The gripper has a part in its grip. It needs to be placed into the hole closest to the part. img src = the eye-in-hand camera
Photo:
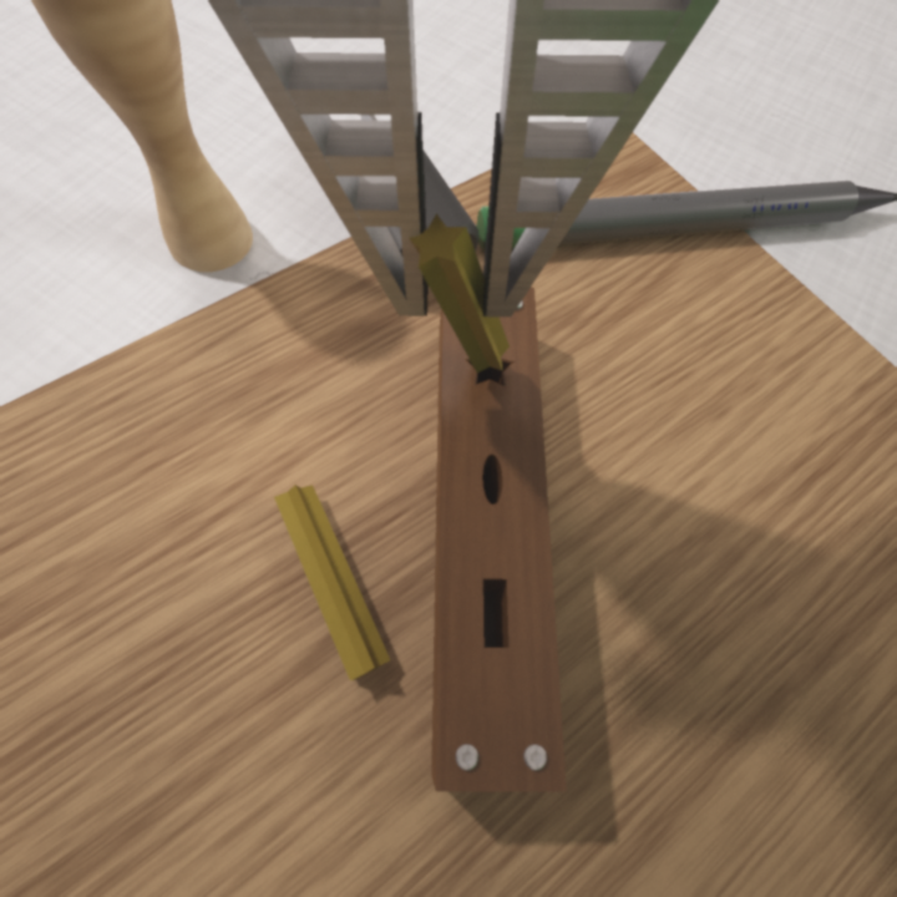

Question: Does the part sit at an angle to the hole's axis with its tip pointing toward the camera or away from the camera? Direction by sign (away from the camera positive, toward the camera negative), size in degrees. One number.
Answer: 13
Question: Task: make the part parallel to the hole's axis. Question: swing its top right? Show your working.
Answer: Tip at [489, 355]
30 mm back along its center line: [458, 288]
If it were straight, that would be at [511, 265]
The difference has a component of 46.0 px left
At about 5.57 px/mm, that's 46.0 / 5.57 = 8.3 mm
Its top leans asin(8.3 / 30) = 16° that way, so its tip points right
So: yes
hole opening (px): [489, 367]
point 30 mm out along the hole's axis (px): [511, 285]
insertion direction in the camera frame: [-0.07, 0.39, 0.92]
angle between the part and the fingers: 20°
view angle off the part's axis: 26°
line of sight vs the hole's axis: 32°
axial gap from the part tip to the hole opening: 5.4 mm
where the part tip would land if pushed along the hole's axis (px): [486, 367]
